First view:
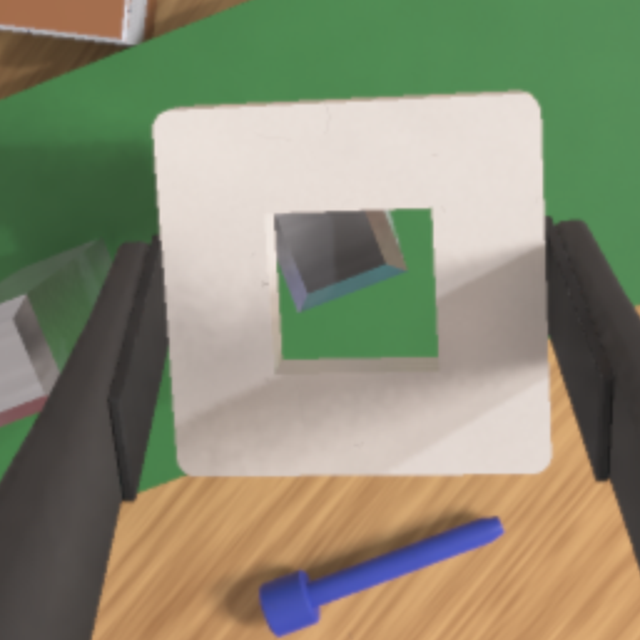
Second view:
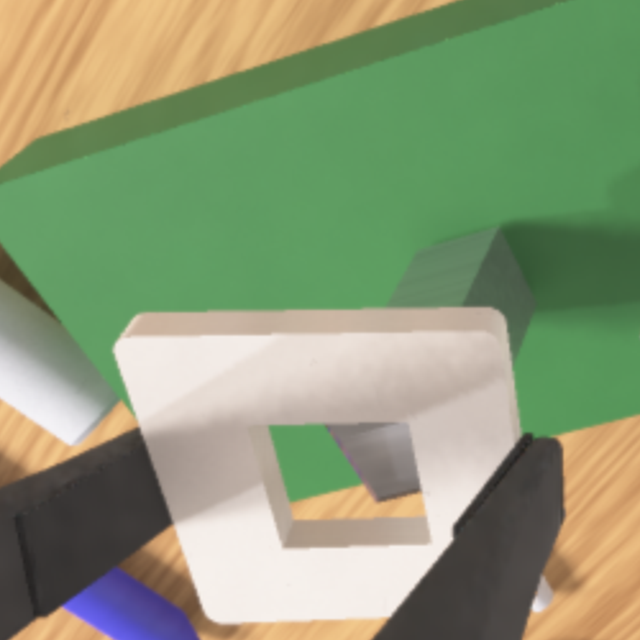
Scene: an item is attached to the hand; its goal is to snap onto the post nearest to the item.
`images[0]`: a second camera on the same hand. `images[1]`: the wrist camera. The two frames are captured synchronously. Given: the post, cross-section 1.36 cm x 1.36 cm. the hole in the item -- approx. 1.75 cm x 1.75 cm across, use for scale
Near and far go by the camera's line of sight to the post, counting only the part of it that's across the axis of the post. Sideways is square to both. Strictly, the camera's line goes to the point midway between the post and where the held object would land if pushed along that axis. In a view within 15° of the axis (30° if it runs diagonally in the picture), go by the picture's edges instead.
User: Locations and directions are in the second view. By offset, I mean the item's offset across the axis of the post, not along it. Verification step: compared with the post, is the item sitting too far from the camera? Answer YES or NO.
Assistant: NO
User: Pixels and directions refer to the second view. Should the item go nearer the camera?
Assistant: No
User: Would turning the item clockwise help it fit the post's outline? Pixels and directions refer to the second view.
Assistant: No.
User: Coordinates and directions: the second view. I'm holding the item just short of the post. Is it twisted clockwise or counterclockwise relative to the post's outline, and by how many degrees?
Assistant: Clockwise, 19 degrees.
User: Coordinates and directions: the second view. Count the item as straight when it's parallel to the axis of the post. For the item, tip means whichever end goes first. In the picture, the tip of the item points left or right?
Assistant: left
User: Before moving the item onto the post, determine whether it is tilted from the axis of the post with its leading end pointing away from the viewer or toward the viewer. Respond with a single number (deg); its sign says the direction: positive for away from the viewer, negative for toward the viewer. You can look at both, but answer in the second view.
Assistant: 4
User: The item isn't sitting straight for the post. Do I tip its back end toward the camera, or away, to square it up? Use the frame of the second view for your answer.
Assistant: Away
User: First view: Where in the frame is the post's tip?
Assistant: [331, 240]
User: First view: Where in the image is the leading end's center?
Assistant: [356, 280]
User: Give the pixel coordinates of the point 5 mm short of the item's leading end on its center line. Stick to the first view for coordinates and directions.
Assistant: [352, 291]
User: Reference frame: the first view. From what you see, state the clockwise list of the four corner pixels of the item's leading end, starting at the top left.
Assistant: [164, 107], [536, 89], [548, 454], [190, 457]
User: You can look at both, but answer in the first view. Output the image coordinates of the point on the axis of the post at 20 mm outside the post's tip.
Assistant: [329, 271]
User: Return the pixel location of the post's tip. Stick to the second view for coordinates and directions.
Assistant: [393, 460]
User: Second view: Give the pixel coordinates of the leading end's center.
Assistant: [353, 459]
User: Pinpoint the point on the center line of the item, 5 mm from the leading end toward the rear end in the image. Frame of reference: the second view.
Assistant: [344, 483]
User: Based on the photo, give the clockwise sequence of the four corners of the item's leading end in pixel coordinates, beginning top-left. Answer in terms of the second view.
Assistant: [127, 311], [504, 305], [541, 582], [221, 593]
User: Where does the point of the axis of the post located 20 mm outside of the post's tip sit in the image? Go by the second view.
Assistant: [344, 565]
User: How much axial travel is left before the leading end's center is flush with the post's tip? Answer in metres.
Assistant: 0.0052 m
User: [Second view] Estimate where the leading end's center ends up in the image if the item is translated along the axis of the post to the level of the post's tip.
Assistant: [366, 434]
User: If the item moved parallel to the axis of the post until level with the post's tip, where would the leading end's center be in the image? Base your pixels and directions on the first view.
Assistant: [356, 272]
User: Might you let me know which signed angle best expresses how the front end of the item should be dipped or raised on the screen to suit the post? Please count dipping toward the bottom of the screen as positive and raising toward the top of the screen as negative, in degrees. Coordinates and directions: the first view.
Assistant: +2°
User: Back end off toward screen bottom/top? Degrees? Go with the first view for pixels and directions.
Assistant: Toward screen bottom, 2°
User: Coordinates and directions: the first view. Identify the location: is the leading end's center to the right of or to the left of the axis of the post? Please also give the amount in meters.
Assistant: 0.0028 m right
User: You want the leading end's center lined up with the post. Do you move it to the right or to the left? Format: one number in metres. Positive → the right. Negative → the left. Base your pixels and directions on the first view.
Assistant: -0.0028
